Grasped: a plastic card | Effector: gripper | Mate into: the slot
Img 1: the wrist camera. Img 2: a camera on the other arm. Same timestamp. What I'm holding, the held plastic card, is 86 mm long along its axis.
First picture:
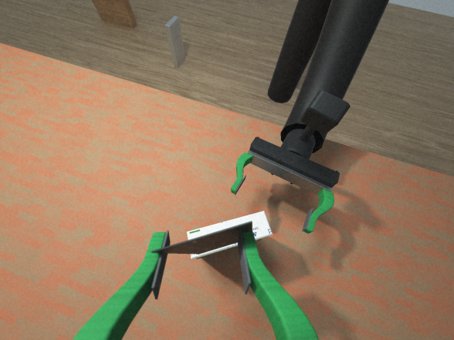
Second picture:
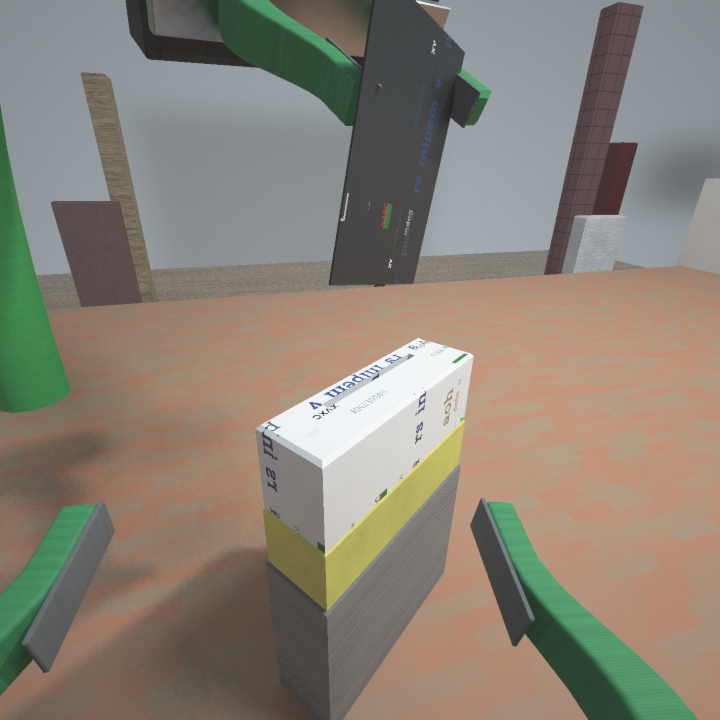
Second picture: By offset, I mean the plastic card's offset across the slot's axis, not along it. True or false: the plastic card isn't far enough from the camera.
False
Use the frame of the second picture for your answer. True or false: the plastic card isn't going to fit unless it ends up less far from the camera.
True
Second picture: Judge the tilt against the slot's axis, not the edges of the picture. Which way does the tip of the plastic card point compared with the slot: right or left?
Left
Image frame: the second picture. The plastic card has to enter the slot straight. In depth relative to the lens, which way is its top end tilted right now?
Away from the lens
